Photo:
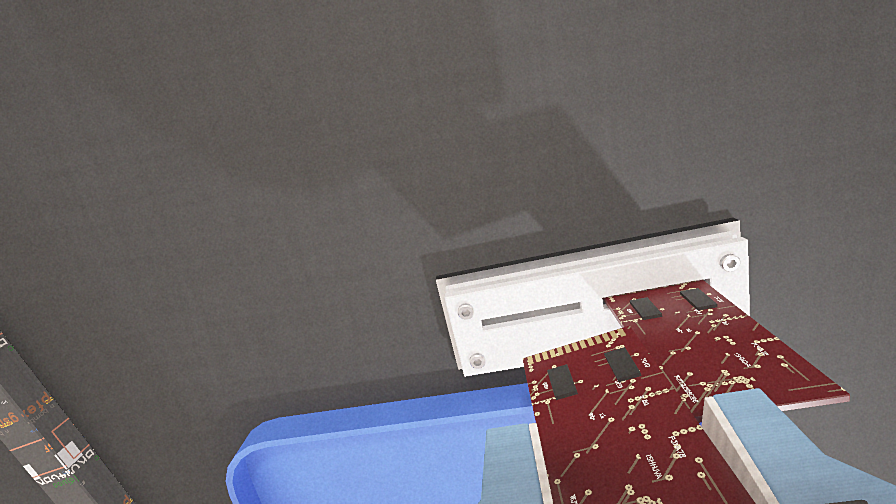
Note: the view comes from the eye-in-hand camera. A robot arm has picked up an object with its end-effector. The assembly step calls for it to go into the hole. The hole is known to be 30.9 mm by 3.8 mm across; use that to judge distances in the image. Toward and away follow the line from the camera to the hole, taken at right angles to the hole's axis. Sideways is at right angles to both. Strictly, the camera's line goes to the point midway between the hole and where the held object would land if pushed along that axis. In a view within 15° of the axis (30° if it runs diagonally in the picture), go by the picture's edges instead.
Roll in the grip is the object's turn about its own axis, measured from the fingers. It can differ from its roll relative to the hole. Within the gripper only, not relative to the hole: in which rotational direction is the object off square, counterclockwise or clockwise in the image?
Counterclockwise

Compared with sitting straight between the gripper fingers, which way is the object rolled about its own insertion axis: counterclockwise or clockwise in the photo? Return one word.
counterclockwise

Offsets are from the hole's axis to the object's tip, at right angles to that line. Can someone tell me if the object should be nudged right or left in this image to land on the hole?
It should be nudged left.

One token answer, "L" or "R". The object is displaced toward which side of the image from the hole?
R

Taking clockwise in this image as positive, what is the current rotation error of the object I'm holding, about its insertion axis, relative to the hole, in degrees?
-9°

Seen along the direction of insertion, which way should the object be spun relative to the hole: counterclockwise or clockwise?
It should be spun clockwise.
